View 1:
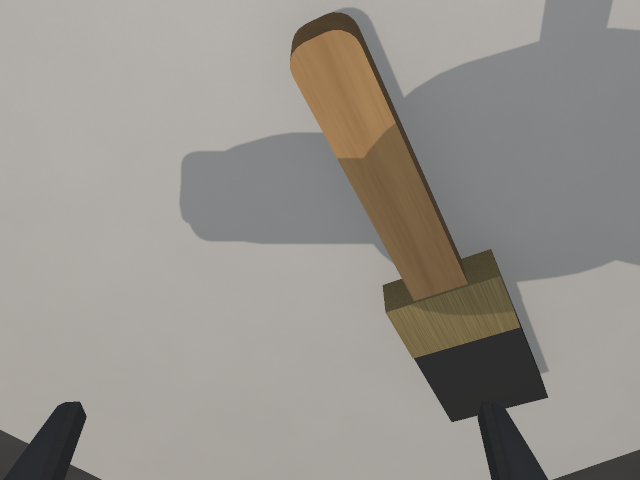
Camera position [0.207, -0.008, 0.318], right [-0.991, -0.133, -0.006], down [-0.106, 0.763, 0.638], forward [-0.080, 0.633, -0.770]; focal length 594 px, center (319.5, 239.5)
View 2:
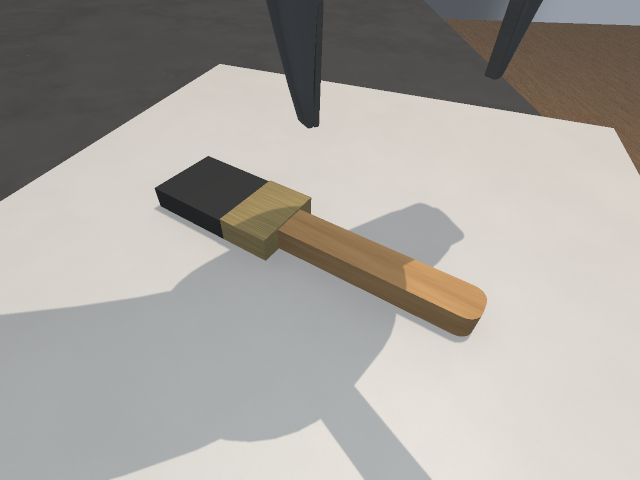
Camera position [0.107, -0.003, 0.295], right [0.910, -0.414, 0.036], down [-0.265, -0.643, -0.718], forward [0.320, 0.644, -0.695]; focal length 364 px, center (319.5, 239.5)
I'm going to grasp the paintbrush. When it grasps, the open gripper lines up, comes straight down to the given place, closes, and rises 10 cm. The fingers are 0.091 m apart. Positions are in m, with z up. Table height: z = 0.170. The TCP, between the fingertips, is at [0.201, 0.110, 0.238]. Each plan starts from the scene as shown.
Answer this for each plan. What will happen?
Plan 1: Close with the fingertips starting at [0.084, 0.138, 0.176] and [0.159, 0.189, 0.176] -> It's held firmly, and lifts cleanly.
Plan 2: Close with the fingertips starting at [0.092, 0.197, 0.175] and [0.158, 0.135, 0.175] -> A finger hits the paintbrush on the way in.
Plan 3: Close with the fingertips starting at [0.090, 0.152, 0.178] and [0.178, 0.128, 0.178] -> It's held firmly, and lifts cleanly.
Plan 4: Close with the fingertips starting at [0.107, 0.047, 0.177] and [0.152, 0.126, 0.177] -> A finger hits the paintbrush on the way in.
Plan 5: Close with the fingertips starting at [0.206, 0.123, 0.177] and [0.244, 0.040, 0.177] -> The fingers miss it, and close on air.
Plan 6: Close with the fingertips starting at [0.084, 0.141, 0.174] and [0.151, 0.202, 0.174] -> It's held firmly, and lifts cleanly.
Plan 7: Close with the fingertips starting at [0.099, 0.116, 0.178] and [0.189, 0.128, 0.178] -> It's held firmly, and lifts cleanly.
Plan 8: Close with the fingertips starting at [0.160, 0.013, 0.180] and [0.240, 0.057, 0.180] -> The fingers miss it, and close on air.
